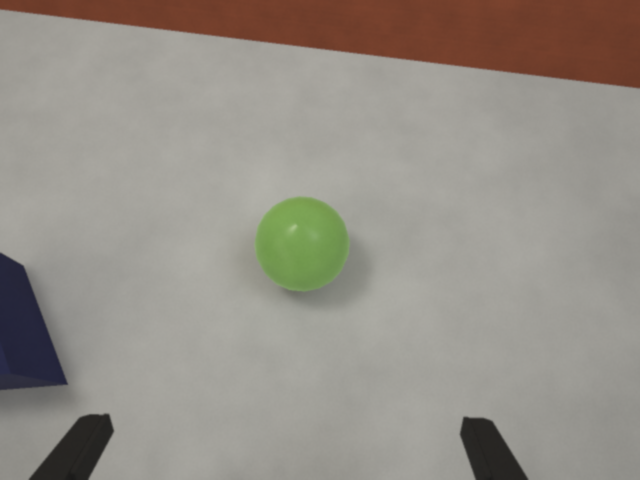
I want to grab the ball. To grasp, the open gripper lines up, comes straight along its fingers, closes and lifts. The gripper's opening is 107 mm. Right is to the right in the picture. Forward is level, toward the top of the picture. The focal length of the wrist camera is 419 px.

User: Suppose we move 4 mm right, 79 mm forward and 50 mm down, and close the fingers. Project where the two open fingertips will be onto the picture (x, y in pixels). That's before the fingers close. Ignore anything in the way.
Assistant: [198, 250] and [414, 252]

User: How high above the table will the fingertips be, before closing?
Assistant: 24 mm

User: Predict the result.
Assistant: It's held firmly, and lifts cleanly.

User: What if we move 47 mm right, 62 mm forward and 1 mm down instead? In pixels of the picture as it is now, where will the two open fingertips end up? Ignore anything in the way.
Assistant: [274, 240] and [563, 242]
